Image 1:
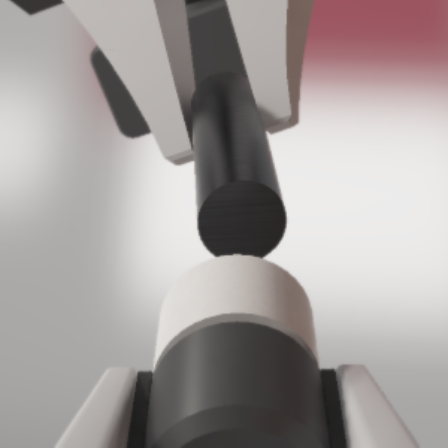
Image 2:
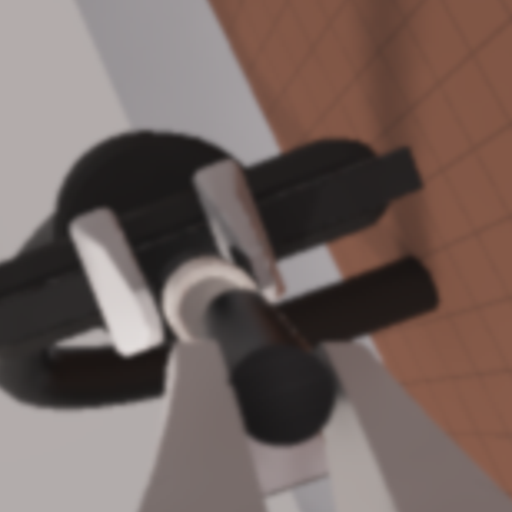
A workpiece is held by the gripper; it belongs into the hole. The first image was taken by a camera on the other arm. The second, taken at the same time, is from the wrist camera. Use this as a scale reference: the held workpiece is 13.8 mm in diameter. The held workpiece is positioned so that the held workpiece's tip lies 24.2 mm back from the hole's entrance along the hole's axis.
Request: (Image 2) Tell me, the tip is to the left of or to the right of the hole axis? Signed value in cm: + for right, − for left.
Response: 0.0

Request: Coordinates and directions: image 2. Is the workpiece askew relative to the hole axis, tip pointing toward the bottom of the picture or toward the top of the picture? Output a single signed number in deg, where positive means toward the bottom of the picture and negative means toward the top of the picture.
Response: 1

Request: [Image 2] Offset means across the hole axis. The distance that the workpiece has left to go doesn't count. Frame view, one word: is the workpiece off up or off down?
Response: up

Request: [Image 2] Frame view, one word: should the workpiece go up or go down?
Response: down
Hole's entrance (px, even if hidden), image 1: [236, 322]
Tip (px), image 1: [242, 222]
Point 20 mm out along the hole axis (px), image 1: [236, 226]
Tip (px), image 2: [240, 325]
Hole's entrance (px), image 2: [216, 310]
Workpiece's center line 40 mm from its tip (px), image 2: [274, 385]
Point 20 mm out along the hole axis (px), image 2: [235, 332]
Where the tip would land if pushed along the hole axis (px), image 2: [216, 299]
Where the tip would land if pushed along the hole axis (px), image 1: [243, 337]

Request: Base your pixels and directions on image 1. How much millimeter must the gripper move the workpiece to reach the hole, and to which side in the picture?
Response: 1 mm to the left
